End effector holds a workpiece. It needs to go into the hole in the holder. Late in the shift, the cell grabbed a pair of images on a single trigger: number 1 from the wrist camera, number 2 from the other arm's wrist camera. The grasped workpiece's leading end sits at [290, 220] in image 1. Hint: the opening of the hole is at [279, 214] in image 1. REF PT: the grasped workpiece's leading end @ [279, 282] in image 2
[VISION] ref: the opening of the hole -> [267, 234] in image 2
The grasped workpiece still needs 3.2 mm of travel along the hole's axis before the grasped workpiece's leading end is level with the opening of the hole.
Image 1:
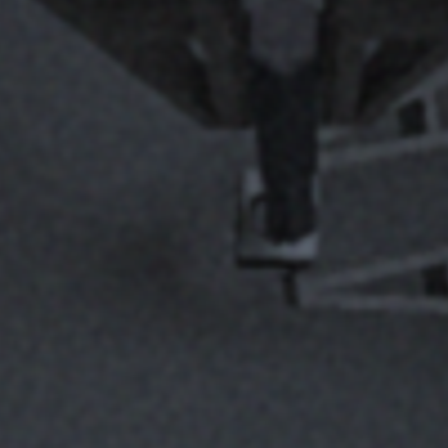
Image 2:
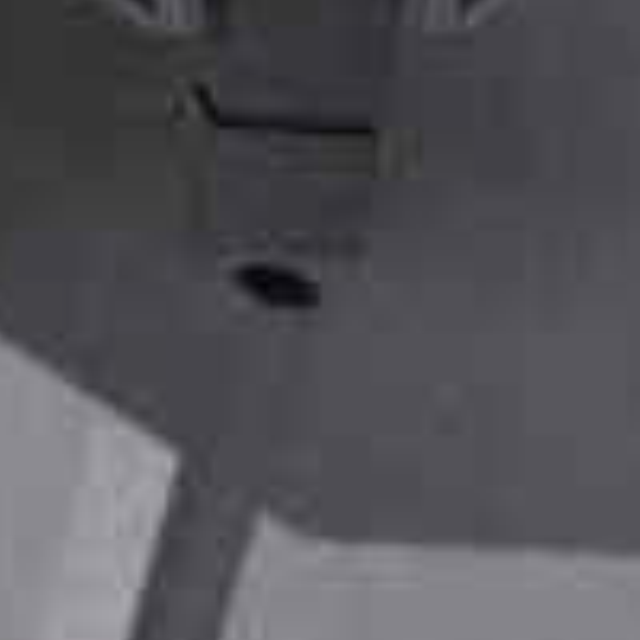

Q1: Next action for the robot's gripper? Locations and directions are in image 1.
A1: Tilt the workpiece's rear end 4 degrees to the right and 7 degrees toward the bottom of the picture, pivoting on its tip. Move the workpiece 1 mm to the left and 1 mm toward the top of the picture. Then push it straight in.
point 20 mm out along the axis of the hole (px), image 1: [287, 198]
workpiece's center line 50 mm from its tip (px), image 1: [286, 106]
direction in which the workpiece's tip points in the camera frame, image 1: [0.02, 0.13, 0.99]
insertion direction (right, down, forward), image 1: [-0.04, 0.00, 1.00]
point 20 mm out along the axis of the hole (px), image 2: [235, 474]
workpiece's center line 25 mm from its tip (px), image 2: [196, 562]
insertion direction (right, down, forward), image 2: [0.13, -0.92, -0.36]
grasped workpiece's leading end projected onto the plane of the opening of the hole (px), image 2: [284, 242]
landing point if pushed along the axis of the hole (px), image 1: [289, 222]

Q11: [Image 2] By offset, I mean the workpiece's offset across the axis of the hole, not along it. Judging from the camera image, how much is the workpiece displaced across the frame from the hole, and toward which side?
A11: 1 mm toward the right

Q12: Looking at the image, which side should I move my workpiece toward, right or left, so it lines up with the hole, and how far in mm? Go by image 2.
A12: Left, 1 mm
